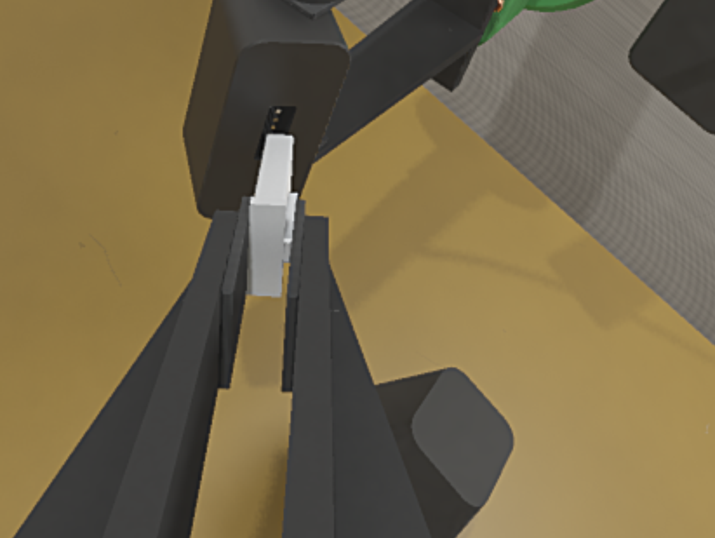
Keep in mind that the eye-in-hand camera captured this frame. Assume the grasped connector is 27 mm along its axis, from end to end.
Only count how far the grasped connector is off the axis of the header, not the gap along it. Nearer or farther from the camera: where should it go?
nearer
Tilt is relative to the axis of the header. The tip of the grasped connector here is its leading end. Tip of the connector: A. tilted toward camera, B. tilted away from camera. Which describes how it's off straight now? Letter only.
B
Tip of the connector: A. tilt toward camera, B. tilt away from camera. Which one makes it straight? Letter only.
A
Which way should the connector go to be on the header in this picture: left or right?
right
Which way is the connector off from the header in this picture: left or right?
left
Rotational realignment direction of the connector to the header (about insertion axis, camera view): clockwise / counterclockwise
clockwise
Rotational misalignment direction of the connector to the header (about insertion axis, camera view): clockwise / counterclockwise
counterclockwise
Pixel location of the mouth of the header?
(274, 133)
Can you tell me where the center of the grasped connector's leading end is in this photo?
(278, 169)
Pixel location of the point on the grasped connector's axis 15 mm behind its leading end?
(271, 211)
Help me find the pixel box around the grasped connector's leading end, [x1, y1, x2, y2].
[263, 133, 293, 203]
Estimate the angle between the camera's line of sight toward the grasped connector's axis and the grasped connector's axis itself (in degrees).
26
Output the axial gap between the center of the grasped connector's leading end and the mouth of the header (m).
0.006
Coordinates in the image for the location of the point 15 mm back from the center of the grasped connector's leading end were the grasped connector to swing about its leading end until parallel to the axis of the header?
(299, 239)
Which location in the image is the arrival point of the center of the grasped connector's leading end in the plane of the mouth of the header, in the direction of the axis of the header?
(270, 143)
